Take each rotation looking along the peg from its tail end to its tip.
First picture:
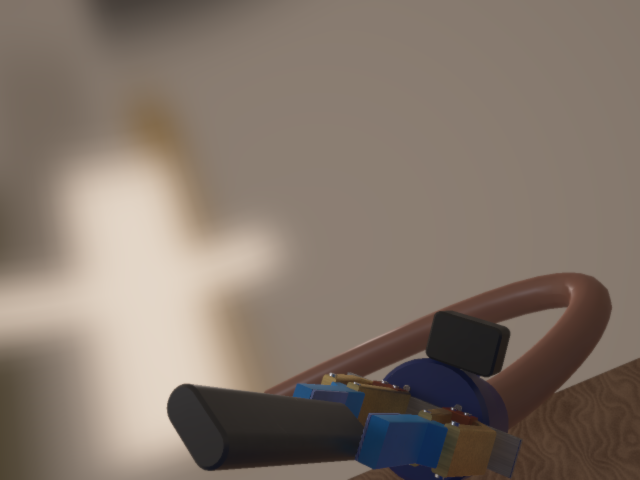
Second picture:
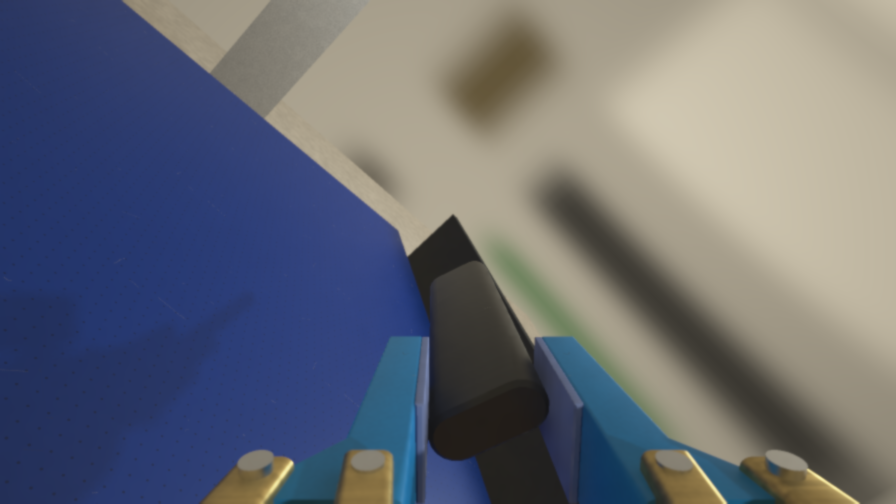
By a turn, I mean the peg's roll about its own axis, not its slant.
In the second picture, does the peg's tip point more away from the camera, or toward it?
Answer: Away
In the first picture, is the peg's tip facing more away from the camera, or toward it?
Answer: Toward
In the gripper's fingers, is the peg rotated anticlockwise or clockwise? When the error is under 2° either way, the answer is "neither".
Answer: Anticlockwise
